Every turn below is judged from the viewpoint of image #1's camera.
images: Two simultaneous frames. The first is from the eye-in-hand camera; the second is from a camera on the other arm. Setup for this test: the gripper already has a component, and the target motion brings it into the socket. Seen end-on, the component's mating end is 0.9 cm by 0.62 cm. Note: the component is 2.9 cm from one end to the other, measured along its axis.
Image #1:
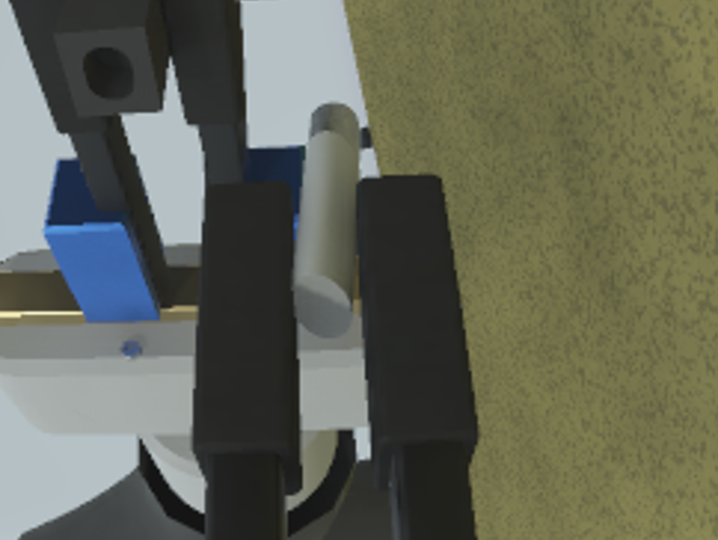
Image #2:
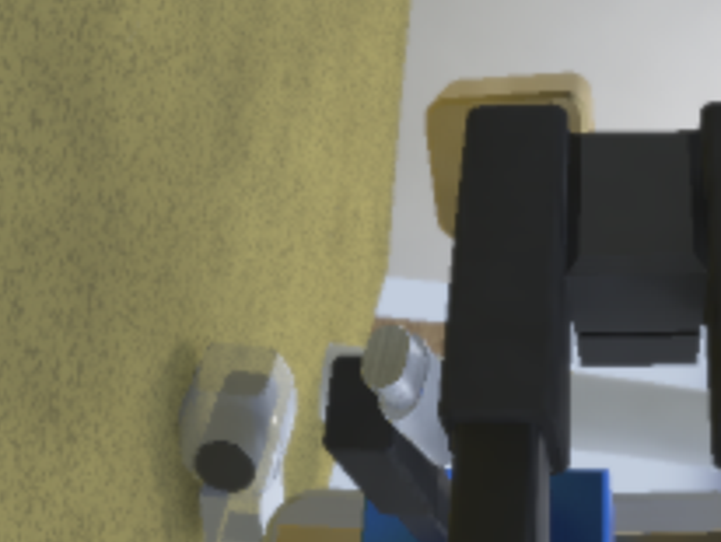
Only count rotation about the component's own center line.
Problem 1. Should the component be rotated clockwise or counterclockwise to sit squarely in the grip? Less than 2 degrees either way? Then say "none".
clockwise
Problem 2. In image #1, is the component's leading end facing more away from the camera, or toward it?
away
